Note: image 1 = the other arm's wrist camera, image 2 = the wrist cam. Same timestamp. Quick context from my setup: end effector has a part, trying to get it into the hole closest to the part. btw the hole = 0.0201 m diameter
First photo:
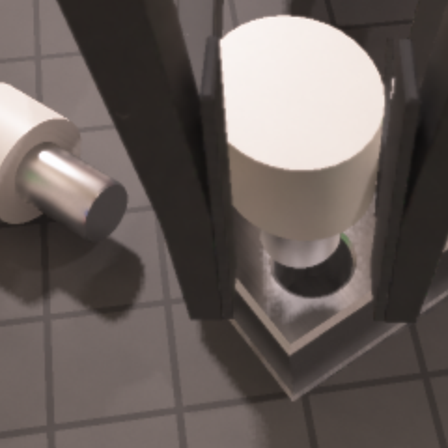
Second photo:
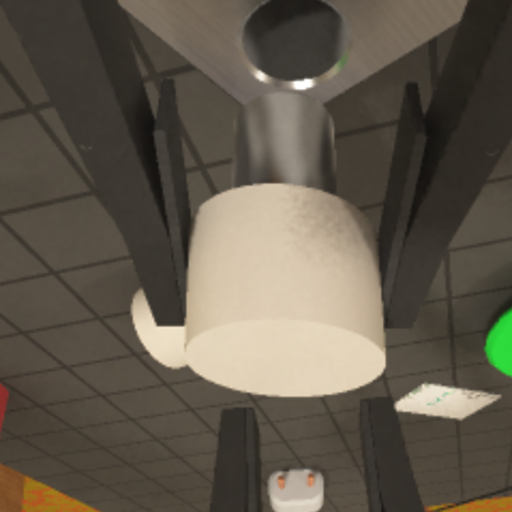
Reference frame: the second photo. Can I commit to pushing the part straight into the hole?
No. Shift the part 0.0023 m right and 0.0033 m to the near side. Then push it straight in.
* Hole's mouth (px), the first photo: (312, 260)
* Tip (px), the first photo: (300, 234)
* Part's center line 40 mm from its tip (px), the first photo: (294, 119)
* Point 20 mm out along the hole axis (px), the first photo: (310, 214)
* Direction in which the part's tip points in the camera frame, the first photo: [0.03, 0.37, 0.93]
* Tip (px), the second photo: (283, 126)
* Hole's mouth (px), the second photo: (294, 44)
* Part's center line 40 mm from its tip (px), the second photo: (286, 320)
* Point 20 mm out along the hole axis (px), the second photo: (296, 127)
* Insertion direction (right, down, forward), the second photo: [0.00, -0.92, 0.38]
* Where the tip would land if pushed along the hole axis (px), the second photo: (283, 58)
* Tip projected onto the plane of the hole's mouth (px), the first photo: (302, 271)
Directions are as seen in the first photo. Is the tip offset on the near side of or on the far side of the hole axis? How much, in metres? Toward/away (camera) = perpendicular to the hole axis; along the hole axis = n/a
Near side, 0.0030 m
